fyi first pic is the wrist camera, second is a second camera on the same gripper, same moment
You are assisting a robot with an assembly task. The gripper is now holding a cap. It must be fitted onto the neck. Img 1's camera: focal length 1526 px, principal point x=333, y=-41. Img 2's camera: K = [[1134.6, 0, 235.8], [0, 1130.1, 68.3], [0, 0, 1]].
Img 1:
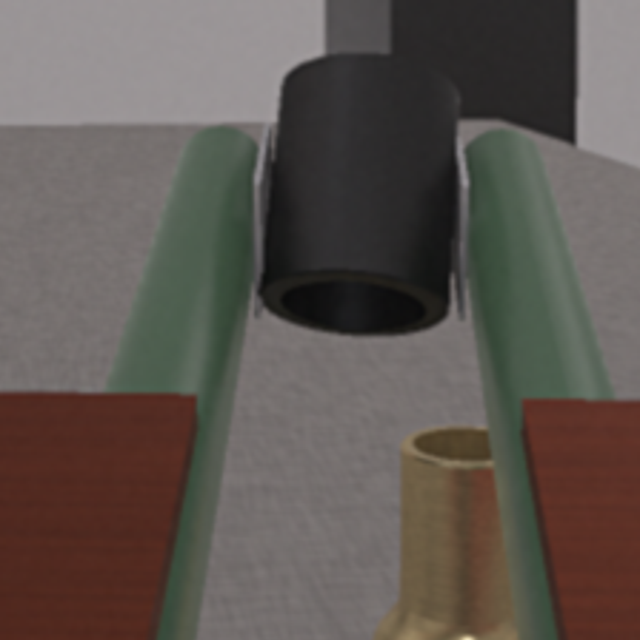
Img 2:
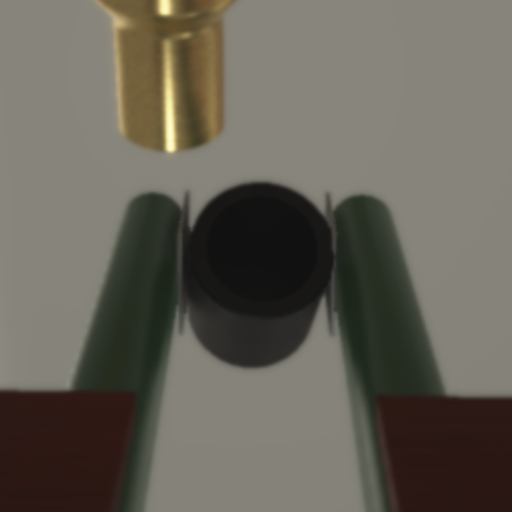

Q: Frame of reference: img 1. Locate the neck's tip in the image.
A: x=466, y=444

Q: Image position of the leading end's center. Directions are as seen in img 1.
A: x=353, y=306

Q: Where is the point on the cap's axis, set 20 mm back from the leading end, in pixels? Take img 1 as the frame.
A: x=366, y=131

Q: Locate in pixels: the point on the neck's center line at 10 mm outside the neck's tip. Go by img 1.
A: x=467, y=351

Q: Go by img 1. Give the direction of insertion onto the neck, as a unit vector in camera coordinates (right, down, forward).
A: [-0.01, 1.00, -0.01]

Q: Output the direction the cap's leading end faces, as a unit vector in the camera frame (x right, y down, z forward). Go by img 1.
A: [-0.08, 0.85, -0.53]

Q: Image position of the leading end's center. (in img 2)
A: x=262, y=247

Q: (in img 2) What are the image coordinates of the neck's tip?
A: x=172, y=124

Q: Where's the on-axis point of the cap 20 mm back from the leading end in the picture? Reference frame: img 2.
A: x=252, y=294

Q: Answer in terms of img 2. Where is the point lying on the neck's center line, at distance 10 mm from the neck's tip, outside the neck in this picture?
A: x=174, y=185

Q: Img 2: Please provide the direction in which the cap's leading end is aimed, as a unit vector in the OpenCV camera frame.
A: [0.05, -0.50, -0.87]

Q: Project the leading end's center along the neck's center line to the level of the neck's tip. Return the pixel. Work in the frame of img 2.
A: x=263, y=149

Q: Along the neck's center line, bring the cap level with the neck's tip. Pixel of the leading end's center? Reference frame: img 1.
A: x=352, y=460

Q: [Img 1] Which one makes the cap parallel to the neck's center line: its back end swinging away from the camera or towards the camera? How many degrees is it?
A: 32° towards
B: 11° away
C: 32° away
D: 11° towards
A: A

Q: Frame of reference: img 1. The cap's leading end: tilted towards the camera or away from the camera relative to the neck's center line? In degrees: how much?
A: Towards, 32°

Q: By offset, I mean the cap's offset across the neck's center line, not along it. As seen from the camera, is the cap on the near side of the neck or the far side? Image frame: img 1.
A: near

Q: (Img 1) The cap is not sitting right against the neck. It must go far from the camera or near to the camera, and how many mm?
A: Far from the camera, by 6.4 mm.

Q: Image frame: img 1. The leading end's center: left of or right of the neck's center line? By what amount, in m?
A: Left, 0.0120 m

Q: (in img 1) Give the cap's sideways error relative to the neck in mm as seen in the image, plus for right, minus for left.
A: -12.0 mm

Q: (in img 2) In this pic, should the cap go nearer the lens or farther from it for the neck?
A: Farther

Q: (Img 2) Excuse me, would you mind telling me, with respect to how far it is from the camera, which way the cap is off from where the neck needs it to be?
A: Too near the camera
